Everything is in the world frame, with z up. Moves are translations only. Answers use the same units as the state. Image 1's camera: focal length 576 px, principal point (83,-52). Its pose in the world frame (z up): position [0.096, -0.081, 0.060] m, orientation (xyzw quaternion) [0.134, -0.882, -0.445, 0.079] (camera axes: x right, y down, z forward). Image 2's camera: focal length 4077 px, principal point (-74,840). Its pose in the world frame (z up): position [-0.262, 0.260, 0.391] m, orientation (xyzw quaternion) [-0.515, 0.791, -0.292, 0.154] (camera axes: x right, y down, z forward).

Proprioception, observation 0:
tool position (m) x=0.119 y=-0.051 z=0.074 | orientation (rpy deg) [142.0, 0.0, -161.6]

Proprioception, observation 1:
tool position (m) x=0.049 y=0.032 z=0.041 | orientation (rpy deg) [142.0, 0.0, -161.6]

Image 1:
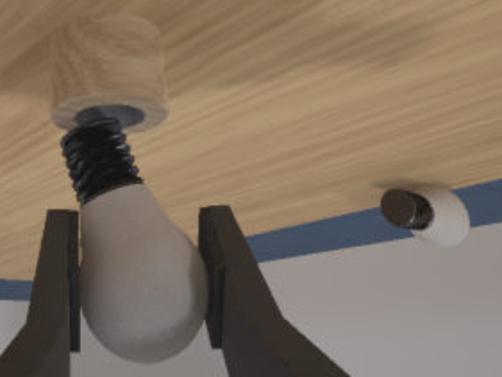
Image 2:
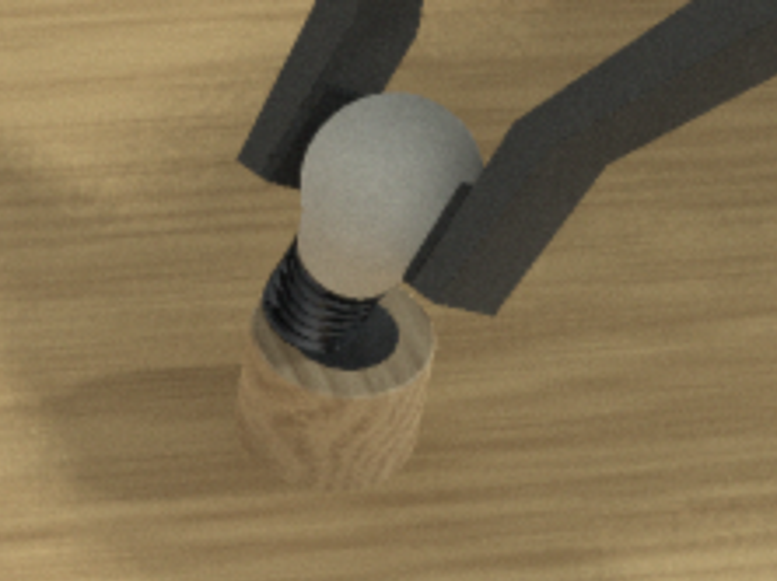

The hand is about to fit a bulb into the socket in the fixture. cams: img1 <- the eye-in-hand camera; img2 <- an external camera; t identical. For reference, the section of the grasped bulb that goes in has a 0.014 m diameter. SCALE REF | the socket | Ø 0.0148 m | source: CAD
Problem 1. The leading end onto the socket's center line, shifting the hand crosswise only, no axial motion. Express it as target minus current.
x=-0.003 y=-0.004 z=0.000

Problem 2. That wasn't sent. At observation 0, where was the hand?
x=0.119 y=-0.051 z=0.074

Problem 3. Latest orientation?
[142.0, 0.0, -161.6]

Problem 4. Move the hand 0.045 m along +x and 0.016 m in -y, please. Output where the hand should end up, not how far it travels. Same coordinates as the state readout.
x=0.094 y=0.016 z=0.041
